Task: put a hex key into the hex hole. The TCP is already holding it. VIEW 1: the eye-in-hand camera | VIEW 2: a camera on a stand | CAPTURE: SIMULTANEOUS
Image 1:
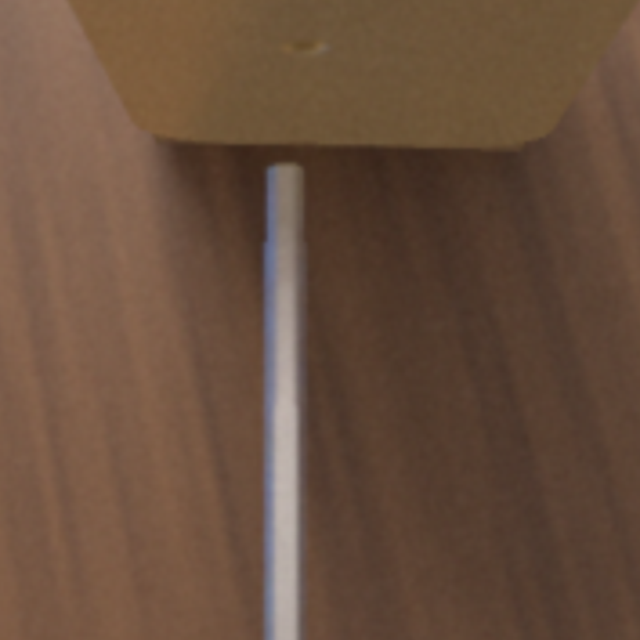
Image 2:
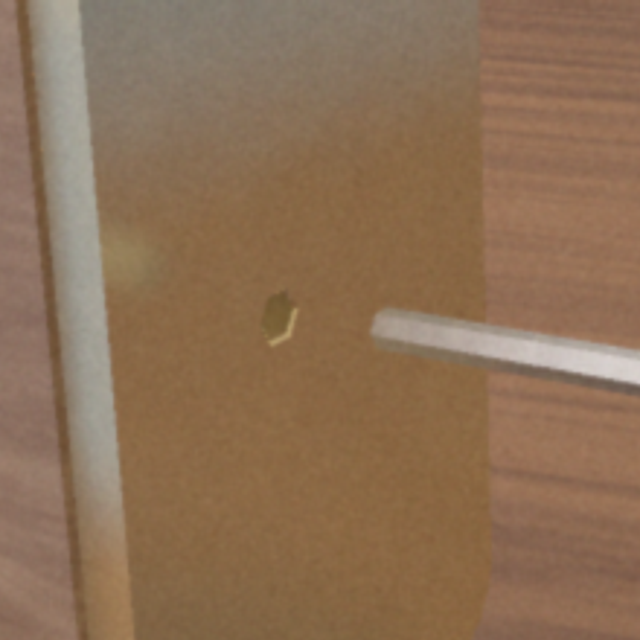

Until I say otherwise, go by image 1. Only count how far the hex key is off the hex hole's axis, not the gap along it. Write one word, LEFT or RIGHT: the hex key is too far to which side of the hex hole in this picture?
LEFT
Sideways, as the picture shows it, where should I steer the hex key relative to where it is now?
Further right
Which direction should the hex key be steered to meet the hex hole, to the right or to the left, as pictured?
It should be steered to the right.
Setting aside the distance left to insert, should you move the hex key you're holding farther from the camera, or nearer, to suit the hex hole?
Farther
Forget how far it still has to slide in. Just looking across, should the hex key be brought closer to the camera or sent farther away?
farther away
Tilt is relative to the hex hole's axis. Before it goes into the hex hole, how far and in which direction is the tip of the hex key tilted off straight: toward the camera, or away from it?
2.9° away from the camera
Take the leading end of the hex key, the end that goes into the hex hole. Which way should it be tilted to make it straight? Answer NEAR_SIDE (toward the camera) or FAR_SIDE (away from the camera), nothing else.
NEAR_SIDE
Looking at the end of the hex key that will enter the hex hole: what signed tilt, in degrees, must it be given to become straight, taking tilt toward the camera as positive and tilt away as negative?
2.9°
